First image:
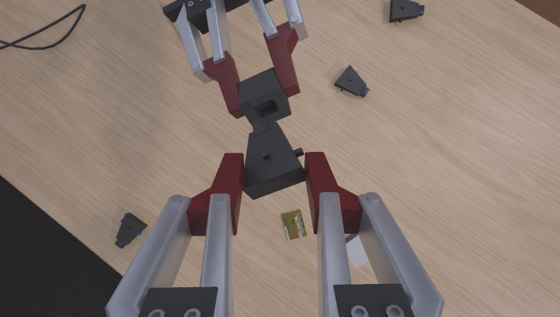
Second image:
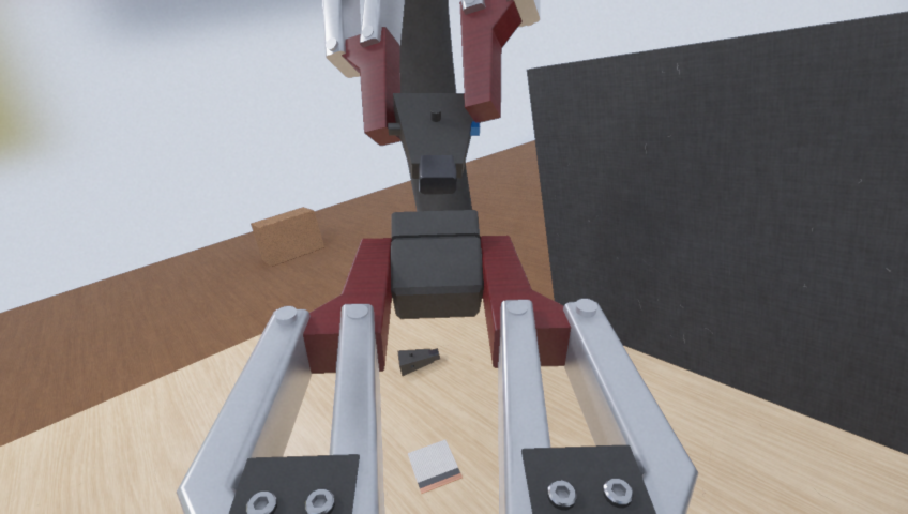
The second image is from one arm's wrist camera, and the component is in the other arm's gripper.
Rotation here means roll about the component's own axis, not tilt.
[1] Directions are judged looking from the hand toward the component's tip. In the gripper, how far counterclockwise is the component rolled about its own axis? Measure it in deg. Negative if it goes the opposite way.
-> 23.2

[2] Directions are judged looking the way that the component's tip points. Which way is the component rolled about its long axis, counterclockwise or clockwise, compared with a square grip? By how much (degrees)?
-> Counterclockwise, 23.2°
